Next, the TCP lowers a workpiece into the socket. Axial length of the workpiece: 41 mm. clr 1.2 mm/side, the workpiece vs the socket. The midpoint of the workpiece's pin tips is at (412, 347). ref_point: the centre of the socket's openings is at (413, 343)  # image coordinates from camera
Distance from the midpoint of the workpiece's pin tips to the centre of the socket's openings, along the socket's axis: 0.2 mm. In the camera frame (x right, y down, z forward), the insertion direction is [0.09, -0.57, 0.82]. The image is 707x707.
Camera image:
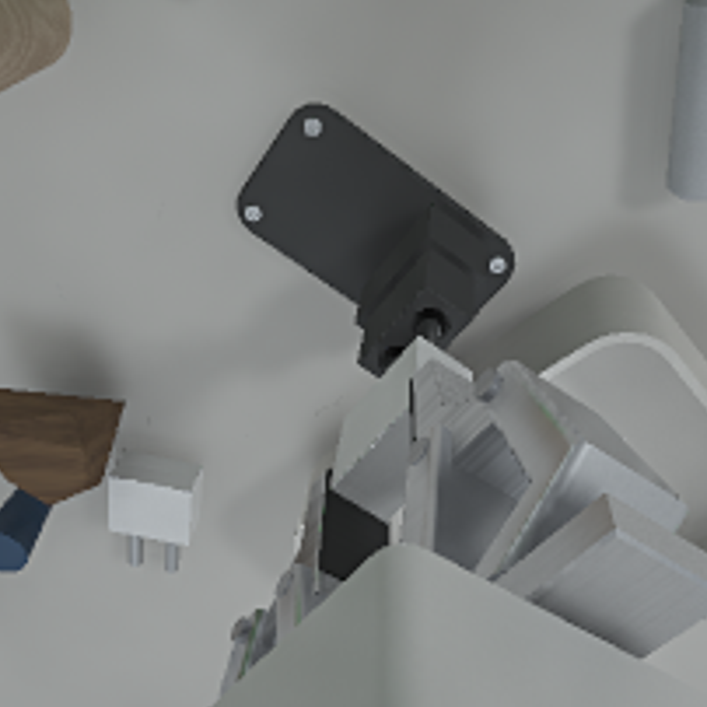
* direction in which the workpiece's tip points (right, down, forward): [0.09, -0.57, 0.81]
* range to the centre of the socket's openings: 18.7 cm
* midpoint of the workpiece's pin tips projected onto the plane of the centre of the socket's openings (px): (412, 346)
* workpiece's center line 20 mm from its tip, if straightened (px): (406, 398)

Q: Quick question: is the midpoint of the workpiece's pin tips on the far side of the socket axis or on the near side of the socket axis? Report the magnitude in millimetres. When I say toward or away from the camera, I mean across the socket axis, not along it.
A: 0.9 mm to the far side

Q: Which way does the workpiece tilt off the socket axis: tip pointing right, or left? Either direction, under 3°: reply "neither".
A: neither

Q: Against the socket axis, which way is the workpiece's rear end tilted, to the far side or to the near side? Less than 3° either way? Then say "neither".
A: neither
